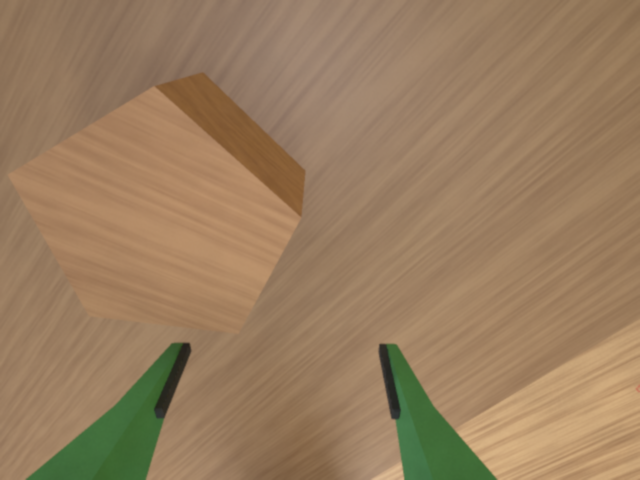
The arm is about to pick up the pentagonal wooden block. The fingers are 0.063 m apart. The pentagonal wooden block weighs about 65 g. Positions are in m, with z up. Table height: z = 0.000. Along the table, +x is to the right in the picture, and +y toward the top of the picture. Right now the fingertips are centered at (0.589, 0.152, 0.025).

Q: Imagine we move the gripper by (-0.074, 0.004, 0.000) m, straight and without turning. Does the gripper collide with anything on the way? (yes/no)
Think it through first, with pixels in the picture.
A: Path of the gripper's tip: (285, 346) to (59, 338)
Height above the table: 0.025 m to 0.025 m
Nothing is in the way.
Answer: no
